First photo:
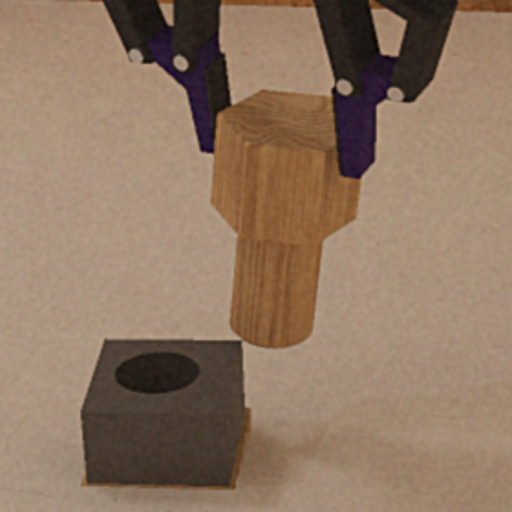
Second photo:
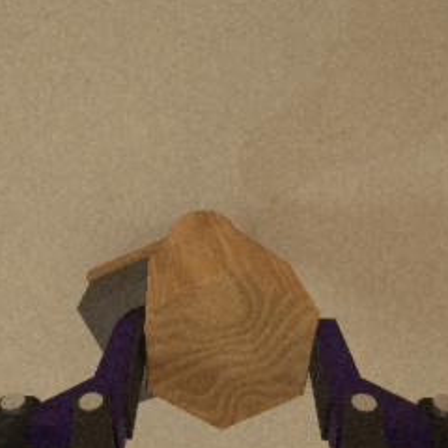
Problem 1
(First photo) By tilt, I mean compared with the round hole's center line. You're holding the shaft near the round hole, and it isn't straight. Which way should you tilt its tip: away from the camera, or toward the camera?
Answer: toward
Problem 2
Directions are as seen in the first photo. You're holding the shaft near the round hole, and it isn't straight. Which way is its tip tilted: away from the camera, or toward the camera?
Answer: away
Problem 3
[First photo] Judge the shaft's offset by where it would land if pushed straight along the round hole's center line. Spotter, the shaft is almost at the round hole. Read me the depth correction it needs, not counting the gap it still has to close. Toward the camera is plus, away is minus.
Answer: +20.5 mm
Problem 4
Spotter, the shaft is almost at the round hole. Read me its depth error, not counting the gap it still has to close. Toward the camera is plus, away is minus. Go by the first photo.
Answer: -20.5 mm
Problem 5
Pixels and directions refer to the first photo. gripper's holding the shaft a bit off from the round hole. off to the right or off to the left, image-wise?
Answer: to the right
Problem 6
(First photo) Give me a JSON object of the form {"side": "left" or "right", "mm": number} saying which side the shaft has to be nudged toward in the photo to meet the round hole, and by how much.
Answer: {"side": "left", "mm": 34.7}
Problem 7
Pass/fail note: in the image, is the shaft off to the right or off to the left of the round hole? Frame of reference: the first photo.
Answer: Off to the right
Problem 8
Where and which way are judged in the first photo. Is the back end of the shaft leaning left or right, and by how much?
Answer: Right, 6.5°
